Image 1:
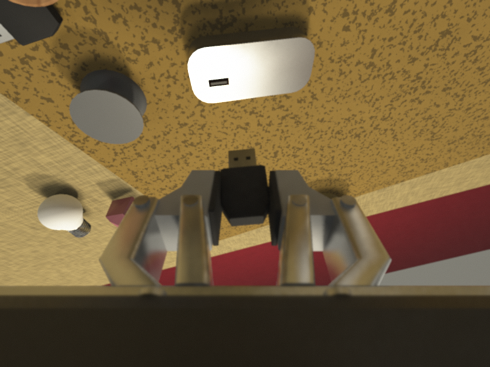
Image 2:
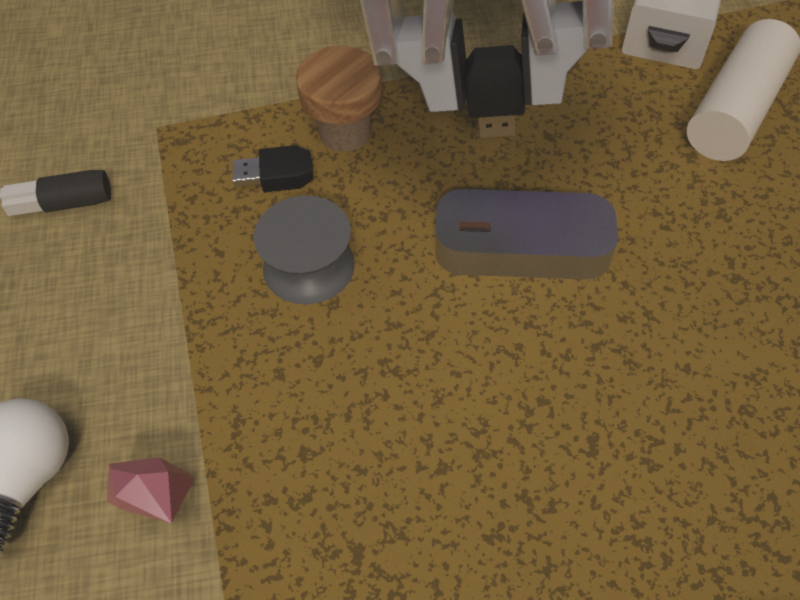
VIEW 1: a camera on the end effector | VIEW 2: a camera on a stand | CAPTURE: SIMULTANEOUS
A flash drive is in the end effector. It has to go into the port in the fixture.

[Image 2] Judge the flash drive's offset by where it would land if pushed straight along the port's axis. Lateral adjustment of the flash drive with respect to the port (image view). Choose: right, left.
Left
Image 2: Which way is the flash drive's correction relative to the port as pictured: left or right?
Left
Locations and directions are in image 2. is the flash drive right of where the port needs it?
yes
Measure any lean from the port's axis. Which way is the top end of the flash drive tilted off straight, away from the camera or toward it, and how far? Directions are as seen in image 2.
Toward the camera, 2 degrees
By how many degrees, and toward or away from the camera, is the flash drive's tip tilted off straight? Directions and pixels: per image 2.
2 degrees, away from the camera.
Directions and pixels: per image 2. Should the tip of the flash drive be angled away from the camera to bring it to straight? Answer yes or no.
no
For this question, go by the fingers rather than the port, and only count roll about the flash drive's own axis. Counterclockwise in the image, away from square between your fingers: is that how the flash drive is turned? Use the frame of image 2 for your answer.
Yes
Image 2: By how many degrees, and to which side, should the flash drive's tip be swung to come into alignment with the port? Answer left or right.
6 degrees, left
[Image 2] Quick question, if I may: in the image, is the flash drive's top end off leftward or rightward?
It is off 6° leftward.
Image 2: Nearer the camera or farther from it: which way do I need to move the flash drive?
Farther from it.
